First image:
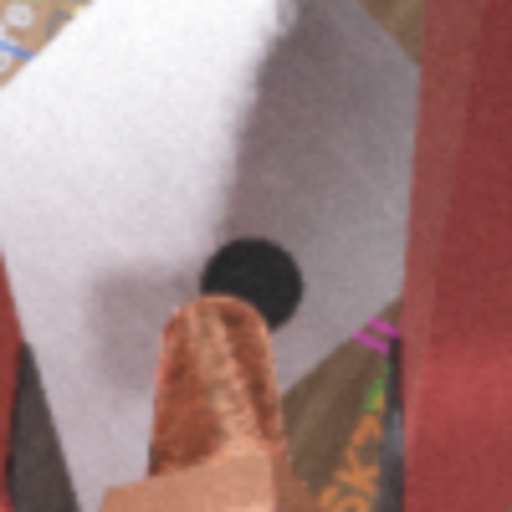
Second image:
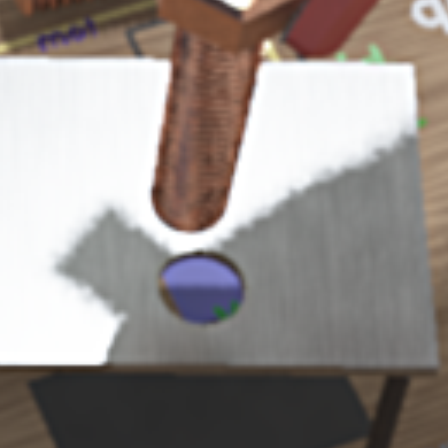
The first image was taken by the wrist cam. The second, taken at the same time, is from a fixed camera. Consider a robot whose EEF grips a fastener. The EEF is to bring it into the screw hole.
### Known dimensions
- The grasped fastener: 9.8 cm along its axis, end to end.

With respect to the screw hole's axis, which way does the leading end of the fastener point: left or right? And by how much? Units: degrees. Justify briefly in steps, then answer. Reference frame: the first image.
Leading end at (215, 345)
50 mm back along its center line: (217, 461)
If it were straight, that would be at (187, 424)
The difference has a component of 29.4 px right
At about 8.98 px/mm, that's 29.4 / 8.98 = 3.3 mm
Its tail end leans asin(3.3 / 50) = 4° that way, so its leading end points left
Answer: left, 4°
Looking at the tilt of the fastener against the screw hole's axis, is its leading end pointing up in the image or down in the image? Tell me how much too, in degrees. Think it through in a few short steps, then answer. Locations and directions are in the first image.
Leading end at (215, 345)
50 mm back along its center line: (217, 461)
If it were straight, that would be at (187, 424)
The difference has a component of 37.7 px down in the image
At about 8.55 px/mm, that's 37.7 / 8.55 = 4.4 mm
Its tail end leans asin(4.4 / 50) = 5° that way, so its leading end points up in the image
Answer: up, 5°
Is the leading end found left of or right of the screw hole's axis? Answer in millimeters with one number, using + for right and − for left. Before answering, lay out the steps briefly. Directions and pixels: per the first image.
Leading end at (215, 345), screw hole at (251, 287)
Gap along the axis ≈ 32.9 mm
Pushed straight in, it lands at (228, 310)
Its miss has a component of 23.2 px left
Scale that way ≈ 6.05 px/mm
Offset = 23.2 / 6.05 = 3.8 mm
Answer: -3.8
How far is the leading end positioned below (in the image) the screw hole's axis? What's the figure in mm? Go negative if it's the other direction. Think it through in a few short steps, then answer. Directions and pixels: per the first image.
Leading end at (215, 345), screw hole at (251, 287)
Gap along the axis ≈ 32.9 mm
Pushed straight in, it lands at (228, 310)
Its miss has a component of 22.7 px down in the image
Scale that way ≈ 5.78 px/mm
Offset = 22.7 / 5.78 = 3.9 mm
Answer: +3.9
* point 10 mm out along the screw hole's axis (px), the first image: (248, 296)
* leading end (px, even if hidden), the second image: (188, 199)
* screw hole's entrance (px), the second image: (201, 286)
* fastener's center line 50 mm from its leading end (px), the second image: (213, 77)
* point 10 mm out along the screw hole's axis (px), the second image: (206, 260)
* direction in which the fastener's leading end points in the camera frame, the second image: [-0.01, 0.45, 0.89]
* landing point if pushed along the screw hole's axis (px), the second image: (173, 287)
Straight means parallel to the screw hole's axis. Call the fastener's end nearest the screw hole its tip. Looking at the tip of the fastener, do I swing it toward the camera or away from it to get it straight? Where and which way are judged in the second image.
Toward
